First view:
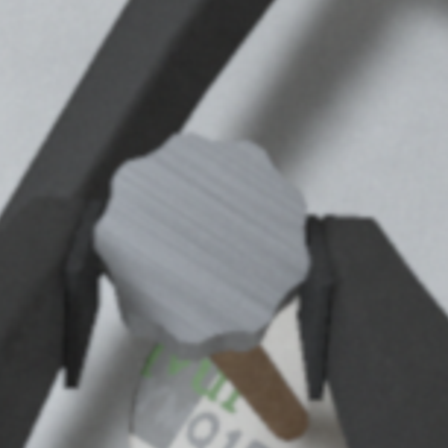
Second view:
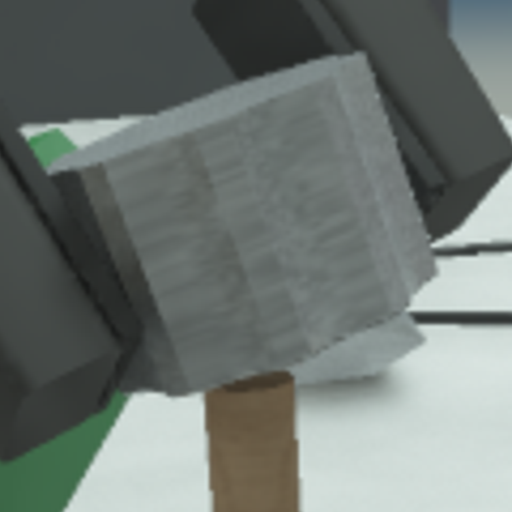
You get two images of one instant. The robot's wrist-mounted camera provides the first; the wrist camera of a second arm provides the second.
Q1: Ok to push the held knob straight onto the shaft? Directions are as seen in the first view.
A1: No. Tilt the held knob's top 14.4 deg left and 8.7 deg up in the image, pivoting on its lower end. Move the held knob 5 mm down in the image. Then slide it straight on.
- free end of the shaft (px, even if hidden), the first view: (207, 313)
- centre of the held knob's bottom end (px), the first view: (202, 264)
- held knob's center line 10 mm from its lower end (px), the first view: (204, 247)
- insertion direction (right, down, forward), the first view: [0.13, 0.34, 0.93]
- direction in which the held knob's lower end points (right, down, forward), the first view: [-0.12, 0.19, 0.97]
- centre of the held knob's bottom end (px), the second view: (276, 326)
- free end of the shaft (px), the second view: (248, 379)
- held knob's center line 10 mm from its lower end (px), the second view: (226, 192)
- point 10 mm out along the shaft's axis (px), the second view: (240, 243)
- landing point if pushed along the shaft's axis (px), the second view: (280, 392)
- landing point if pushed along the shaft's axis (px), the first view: (211, 277)
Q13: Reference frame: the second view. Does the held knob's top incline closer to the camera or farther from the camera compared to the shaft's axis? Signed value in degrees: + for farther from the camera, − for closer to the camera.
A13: -0.4
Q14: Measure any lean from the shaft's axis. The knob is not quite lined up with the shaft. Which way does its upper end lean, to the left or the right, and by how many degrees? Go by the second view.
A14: To the left, 16.9°
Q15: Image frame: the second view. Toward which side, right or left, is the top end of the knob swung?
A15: left
